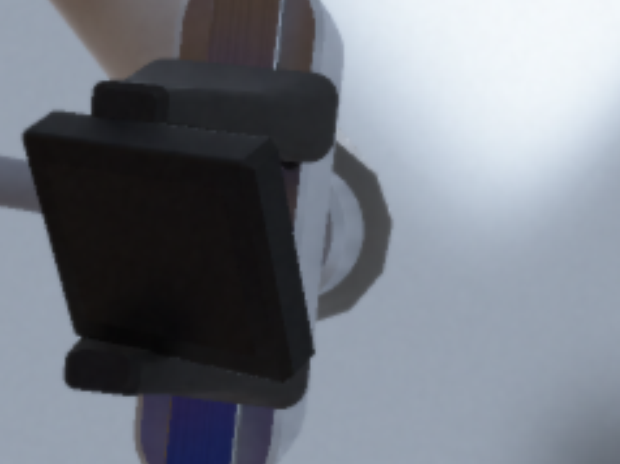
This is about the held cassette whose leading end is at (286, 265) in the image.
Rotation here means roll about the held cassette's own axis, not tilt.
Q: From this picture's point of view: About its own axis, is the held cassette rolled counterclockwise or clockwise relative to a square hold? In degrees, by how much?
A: counterclockwise, 31 deg
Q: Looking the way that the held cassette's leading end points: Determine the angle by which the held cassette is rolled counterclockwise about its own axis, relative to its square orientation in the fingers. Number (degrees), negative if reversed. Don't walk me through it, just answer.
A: -31
